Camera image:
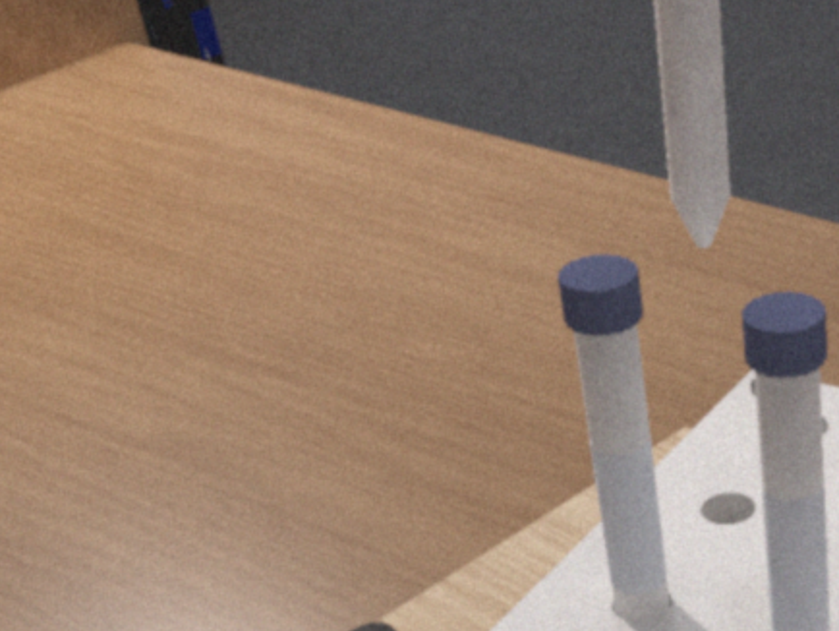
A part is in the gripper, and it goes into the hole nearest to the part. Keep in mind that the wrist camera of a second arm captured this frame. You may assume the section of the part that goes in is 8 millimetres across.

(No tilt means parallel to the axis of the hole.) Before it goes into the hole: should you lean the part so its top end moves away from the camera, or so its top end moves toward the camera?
away
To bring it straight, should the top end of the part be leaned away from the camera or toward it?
Lean it 2 degrees away from the camera.
